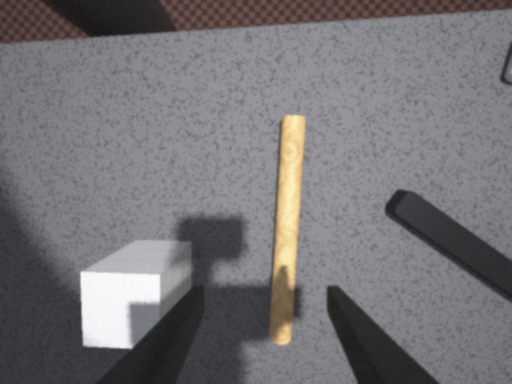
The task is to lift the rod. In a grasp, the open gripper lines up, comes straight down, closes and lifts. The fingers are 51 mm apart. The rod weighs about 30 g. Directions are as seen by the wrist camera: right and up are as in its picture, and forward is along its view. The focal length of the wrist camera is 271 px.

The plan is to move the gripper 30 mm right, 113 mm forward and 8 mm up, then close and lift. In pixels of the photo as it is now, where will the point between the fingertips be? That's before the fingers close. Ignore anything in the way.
(296, 235)

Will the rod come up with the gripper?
Yes.

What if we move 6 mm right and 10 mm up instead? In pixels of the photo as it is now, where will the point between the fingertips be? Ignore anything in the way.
(278, 273)

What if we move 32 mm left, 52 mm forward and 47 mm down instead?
(210, 342)

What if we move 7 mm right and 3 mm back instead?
(283, 301)

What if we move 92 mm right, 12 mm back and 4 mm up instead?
(510, 299)
